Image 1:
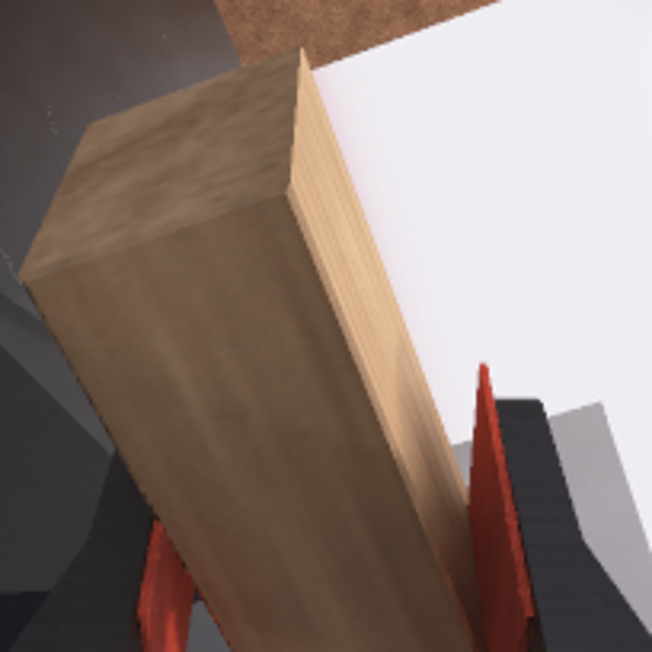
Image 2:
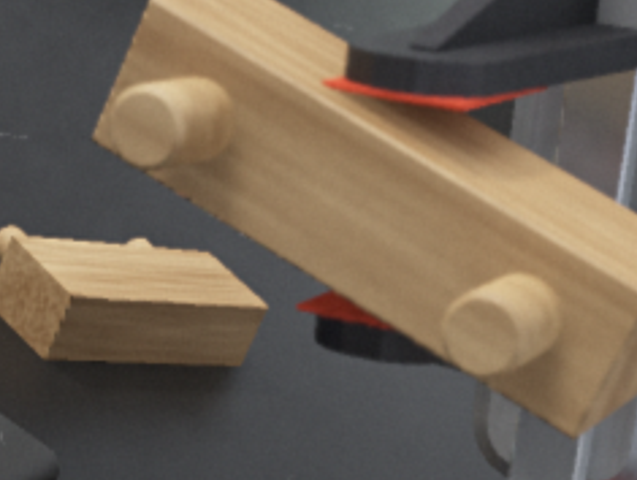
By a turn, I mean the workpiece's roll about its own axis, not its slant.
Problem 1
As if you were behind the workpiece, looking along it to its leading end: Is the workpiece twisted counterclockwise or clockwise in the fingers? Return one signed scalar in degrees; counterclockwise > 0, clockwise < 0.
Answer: 20
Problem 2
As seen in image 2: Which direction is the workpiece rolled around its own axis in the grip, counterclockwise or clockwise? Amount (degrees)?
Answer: clockwise, 20°
